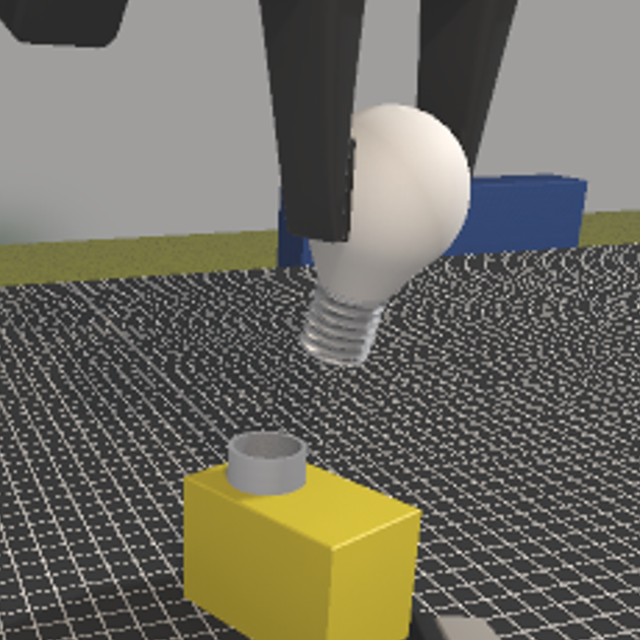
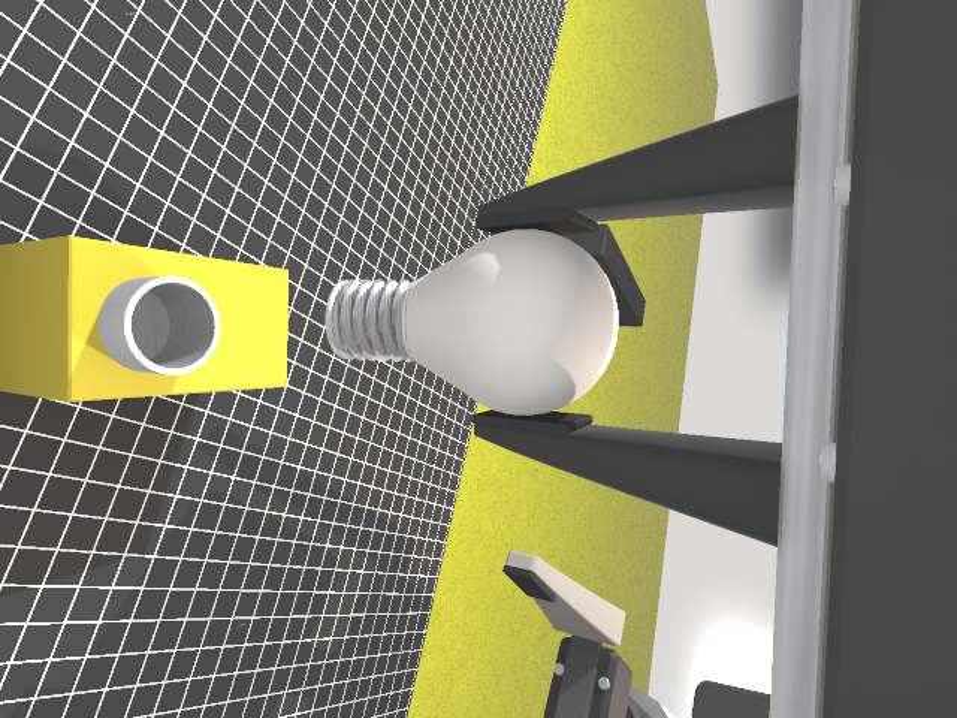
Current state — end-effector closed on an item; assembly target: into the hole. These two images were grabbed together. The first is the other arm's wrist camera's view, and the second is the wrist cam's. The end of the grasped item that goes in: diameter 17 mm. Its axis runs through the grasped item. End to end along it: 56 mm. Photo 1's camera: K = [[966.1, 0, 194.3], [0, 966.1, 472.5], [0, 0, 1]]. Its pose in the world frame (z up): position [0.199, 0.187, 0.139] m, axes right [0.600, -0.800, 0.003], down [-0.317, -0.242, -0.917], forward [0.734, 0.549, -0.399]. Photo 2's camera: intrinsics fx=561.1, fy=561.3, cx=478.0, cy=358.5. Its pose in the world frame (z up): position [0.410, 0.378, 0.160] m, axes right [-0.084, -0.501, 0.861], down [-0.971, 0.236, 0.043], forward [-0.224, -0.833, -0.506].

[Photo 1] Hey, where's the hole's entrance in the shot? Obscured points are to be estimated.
[267, 445]
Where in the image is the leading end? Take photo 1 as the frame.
[332, 348]
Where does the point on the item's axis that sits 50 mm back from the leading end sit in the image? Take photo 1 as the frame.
[402, 138]
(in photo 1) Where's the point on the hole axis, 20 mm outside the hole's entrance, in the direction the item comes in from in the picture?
[270, 371]
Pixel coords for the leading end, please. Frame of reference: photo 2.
[343, 319]
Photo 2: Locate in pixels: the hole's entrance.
[175, 325]
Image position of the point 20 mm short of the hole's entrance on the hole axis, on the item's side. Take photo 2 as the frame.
[237, 327]
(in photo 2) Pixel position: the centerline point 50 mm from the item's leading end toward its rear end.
[587, 324]
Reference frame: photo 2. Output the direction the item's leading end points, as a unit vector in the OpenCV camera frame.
[-0.97, -0.03, 0.23]
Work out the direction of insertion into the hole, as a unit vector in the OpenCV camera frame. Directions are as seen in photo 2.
[-0.86, -0.04, 0.51]
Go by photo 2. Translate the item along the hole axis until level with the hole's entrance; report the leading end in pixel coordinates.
[251, 318]
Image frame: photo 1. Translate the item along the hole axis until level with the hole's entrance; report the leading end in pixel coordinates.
[325, 464]
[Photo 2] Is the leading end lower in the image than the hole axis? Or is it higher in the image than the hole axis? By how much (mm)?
higher, 1.8 mm
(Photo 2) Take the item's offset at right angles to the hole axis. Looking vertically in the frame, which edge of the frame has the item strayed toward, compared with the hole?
The top edge
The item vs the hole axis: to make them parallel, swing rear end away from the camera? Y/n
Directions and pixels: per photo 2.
no
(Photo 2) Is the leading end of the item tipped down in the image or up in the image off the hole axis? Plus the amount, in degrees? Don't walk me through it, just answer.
0°
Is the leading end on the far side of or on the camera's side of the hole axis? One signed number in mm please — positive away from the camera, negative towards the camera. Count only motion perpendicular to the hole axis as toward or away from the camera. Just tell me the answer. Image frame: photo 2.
+18.2
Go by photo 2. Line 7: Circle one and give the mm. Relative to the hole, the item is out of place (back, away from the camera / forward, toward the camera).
Back, away from the camera, 18.2 mm
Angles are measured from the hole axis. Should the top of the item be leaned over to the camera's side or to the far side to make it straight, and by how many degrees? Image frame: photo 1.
To the far side, 12 degrees.
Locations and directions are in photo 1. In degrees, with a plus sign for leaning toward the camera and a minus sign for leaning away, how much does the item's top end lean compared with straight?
+12°
